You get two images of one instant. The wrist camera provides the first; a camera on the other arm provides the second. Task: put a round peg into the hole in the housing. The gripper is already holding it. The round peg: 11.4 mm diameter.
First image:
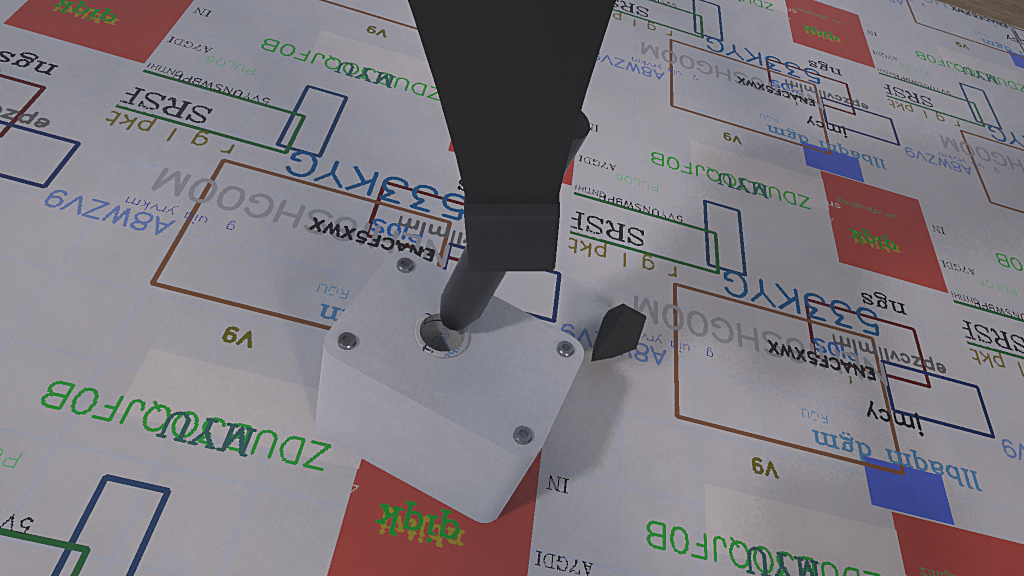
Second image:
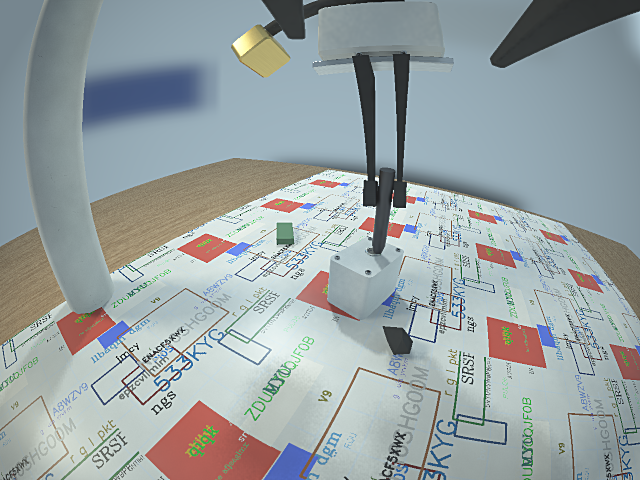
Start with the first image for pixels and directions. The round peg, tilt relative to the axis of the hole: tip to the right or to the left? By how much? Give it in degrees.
left, 6°

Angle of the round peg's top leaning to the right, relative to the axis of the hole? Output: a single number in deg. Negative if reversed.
+6

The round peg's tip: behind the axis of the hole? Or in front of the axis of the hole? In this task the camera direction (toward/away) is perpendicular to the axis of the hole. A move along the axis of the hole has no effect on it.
behind

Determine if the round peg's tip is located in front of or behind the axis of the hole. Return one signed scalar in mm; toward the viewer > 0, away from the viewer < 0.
-4

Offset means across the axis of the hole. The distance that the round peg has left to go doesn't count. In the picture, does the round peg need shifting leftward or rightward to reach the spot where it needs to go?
It needs shifting leftward.
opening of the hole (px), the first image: x=442, y=332
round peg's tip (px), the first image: x=453, y=318
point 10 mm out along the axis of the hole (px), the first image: x=449, y=309
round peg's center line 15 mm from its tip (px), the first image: x=471, y=285
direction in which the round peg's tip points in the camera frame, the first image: [-0.35, 0.57, 0.74]
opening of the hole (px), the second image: x=373, y=251
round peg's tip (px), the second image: x=377, y=251
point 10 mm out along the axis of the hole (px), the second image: x=375, y=240
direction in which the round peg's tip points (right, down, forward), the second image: [0.00, 0.84, 0.54]
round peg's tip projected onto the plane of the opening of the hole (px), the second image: x=377, y=253
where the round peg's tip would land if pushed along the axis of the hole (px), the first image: x=452, y=322

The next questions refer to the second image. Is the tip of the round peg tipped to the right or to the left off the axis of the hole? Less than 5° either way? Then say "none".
none

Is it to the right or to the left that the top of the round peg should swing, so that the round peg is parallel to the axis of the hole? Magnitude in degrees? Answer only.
right, 1°
